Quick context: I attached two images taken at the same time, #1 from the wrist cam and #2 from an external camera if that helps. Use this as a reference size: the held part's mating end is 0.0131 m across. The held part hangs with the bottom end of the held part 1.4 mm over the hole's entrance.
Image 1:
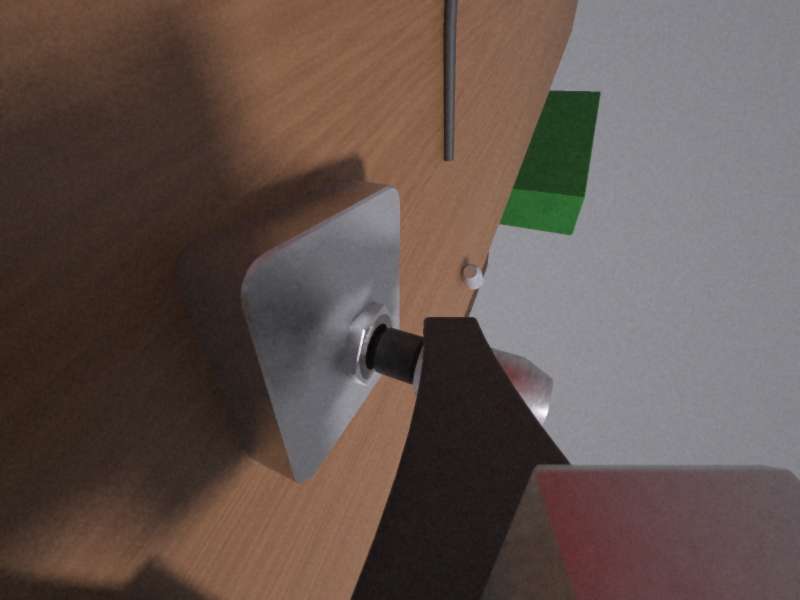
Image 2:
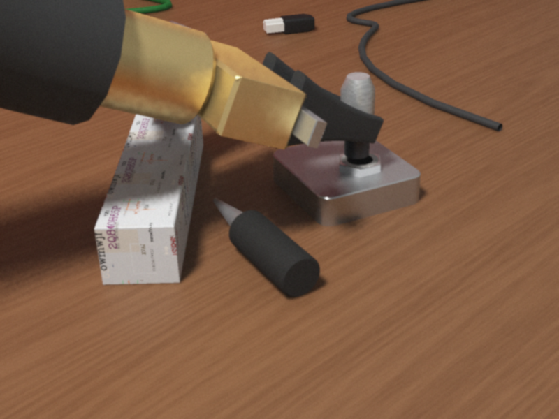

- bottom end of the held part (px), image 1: [379, 348]
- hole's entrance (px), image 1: [377, 346]
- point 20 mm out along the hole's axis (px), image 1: [443, 367]
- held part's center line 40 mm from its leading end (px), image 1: [526, 395]
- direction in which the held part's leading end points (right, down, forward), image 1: [-0.91, -0.23, 0.34]
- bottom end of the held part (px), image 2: [356, 156]
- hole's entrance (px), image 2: [359, 159]
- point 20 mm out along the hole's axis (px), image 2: [360, 124]
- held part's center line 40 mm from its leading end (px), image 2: [358, 84]
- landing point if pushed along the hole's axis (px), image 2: [356, 159]
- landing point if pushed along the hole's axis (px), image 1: [374, 346]

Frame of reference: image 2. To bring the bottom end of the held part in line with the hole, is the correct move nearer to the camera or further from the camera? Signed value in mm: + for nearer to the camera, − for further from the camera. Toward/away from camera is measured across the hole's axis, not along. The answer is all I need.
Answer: 0.2

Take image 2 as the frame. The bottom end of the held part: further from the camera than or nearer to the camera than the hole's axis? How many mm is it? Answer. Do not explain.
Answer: further, 0.2 mm

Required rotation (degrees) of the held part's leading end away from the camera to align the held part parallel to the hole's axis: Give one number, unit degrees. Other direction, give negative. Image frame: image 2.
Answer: 0.0
